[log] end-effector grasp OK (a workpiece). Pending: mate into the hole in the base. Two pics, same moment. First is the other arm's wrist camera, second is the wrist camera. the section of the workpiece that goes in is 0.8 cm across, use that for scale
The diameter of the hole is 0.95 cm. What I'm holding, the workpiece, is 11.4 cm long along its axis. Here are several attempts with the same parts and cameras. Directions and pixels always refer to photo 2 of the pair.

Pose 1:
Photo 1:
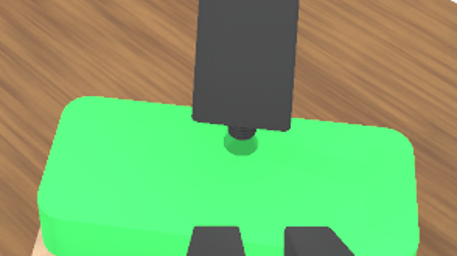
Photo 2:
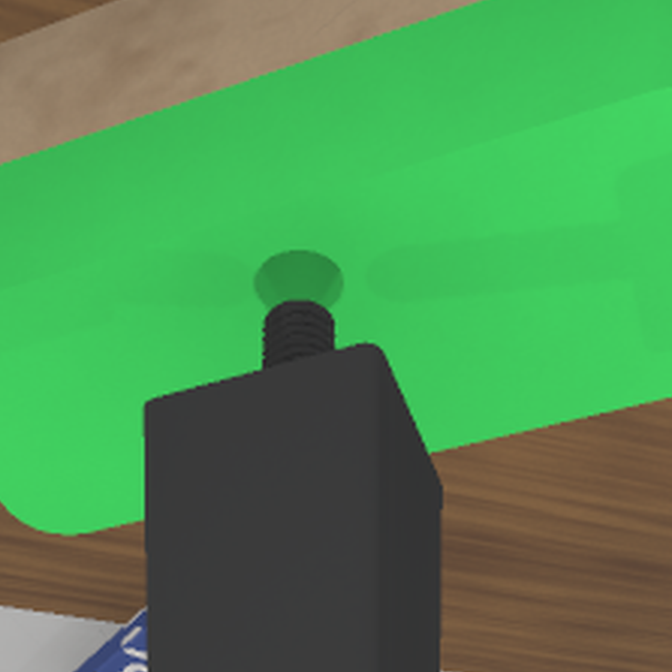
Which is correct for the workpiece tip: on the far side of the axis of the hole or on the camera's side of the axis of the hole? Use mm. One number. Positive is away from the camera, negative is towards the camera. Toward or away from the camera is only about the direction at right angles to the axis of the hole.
0.0

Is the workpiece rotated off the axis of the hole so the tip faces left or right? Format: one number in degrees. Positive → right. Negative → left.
0
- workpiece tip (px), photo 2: (299, 324)
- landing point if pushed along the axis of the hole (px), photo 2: (299, 286)

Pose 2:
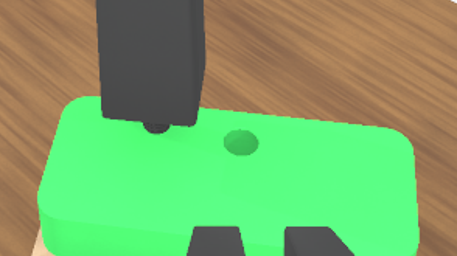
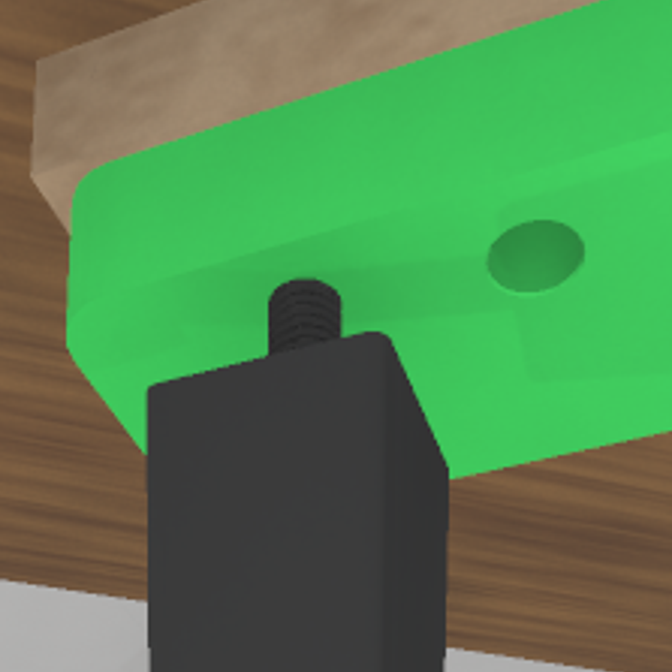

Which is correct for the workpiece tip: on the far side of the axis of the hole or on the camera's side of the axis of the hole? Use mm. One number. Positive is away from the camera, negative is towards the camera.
3.3

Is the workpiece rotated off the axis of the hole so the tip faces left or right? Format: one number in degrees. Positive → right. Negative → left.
1
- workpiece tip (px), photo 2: (305, 303)
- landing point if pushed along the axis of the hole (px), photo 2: (305, 300)

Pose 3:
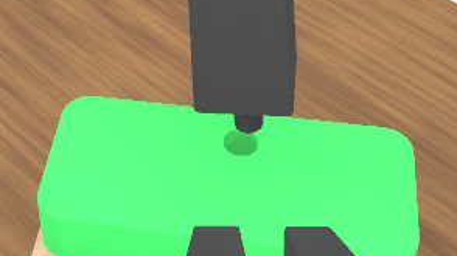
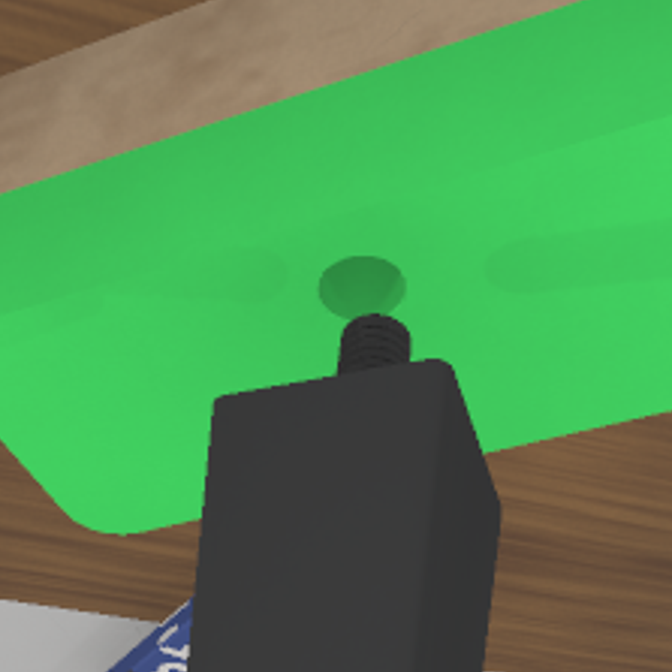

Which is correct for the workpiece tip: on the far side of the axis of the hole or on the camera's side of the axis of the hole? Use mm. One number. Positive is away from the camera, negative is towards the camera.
-1.0

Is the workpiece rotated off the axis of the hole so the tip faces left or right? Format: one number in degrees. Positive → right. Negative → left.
6
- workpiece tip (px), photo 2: (376, 339)
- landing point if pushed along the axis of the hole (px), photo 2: (375, 283)

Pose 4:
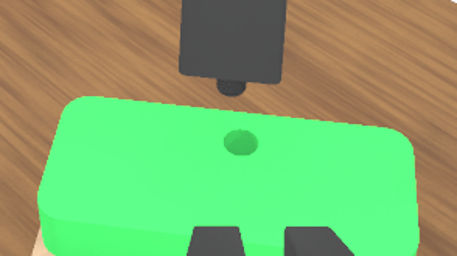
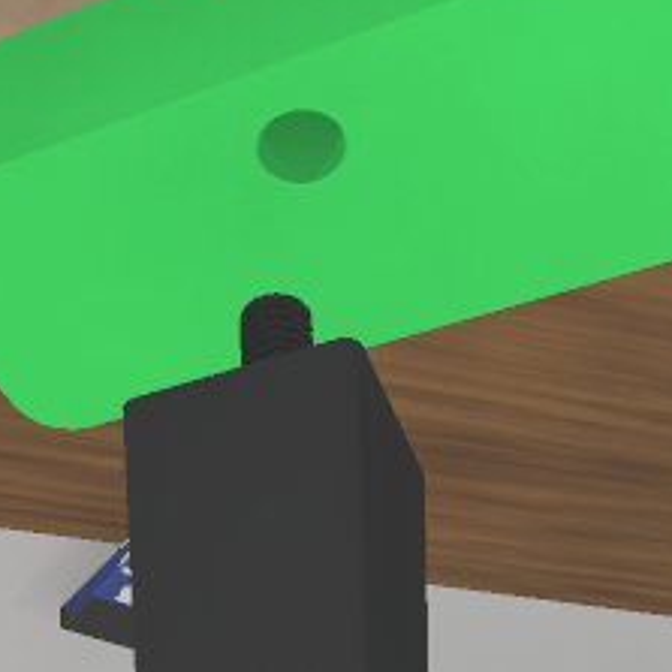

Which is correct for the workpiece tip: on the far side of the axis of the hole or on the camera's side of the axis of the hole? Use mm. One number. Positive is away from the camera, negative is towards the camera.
0.6

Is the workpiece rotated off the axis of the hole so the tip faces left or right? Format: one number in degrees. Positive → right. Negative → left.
0
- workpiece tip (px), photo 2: (275, 318)
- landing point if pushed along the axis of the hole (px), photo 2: (270, 156)
